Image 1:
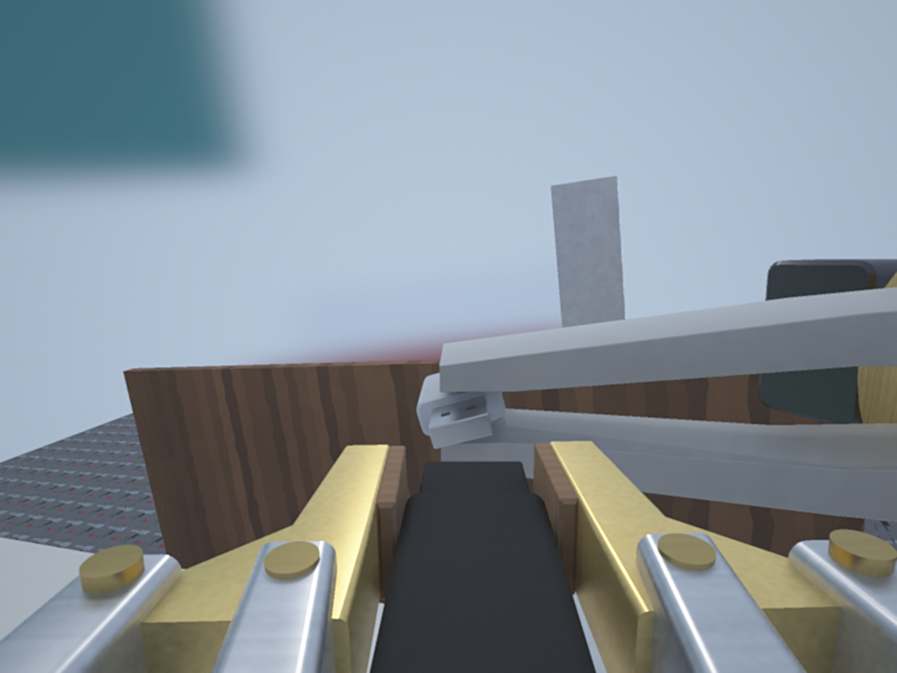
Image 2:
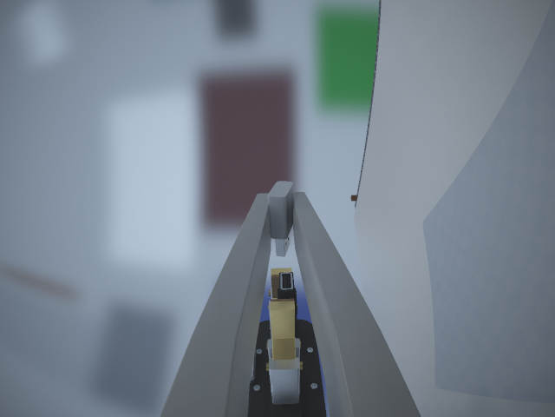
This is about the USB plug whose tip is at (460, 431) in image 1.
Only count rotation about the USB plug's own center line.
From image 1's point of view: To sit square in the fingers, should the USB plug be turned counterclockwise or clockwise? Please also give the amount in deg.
Clockwise, 14.8 degrees
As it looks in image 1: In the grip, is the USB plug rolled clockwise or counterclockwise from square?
Counterclockwise
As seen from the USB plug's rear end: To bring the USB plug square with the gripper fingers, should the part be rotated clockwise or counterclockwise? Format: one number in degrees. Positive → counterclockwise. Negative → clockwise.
+14.8
